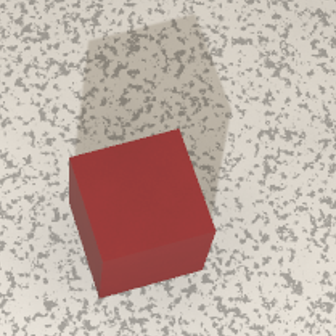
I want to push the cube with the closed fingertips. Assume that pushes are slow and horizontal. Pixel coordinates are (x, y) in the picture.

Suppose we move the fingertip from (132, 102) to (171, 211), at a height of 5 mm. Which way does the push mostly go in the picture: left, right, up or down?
down

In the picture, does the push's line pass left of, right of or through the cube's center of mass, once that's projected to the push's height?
Right of it

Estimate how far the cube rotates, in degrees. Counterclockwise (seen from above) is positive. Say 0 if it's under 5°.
-56
